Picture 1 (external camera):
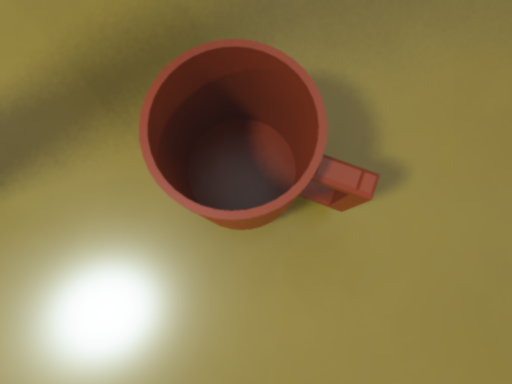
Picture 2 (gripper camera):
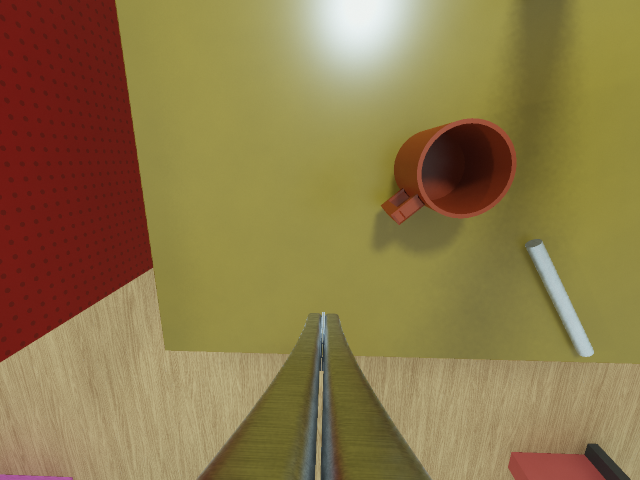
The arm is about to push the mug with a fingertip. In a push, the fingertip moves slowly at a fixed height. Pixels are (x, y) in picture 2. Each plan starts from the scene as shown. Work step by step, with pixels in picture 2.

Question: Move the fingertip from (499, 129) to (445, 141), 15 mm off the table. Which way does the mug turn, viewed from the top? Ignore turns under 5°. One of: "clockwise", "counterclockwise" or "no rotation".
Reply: Center of mass: (437, 172)
Looking along the push, its line passes 26 mm right of the center of mass.
Pushing on the right turns it counterclockwise.
Answer: counterclockwise

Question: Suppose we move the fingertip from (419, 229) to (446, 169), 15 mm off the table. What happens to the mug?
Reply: Center of mass: (437, 172)
Looking along the push, its line passes 15 mm right of the center of mass.
Pushing on the right turns it counterclockwise.
Answer: It slides, and turns counterclockwise by about 25° (seen from above).

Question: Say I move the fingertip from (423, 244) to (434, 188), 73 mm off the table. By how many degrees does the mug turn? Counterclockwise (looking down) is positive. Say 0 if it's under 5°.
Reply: Center of mass: (437, 172)
Looking along the push, its line passes 13 mm left of the center of mass.
Pushing on the left turns it clockwise.
Answer: -12
